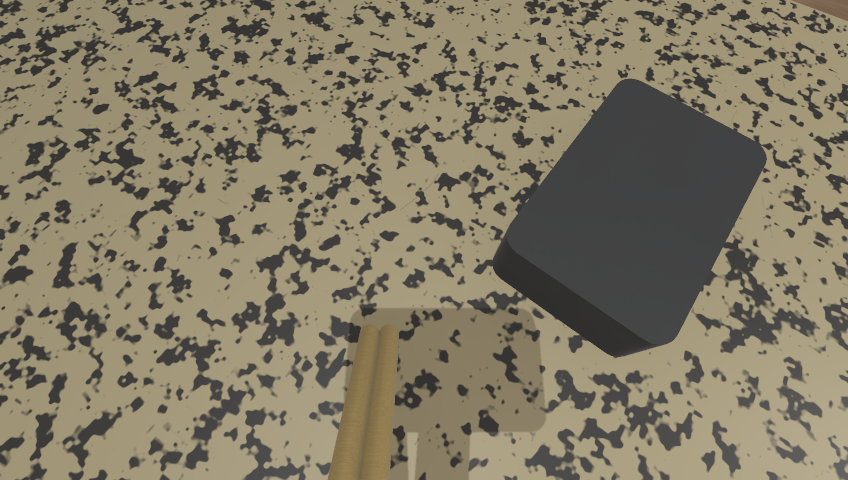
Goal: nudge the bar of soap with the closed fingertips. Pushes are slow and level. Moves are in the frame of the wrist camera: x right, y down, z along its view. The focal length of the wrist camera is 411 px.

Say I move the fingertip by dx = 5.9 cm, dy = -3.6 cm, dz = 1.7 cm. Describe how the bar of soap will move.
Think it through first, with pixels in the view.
The push goes from (380, 334) to (567, 212).
In the view, it goes mostly right.
The center of mass is at (624, 210).
The push's line passes above the center of mass.
Pushing right, above the center of mass, turns it clockwise.
Answer: It slides, and turns clockwise by about 10° (seen from above).

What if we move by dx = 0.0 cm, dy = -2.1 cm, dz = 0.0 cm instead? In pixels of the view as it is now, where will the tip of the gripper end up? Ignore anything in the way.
(380, 260)
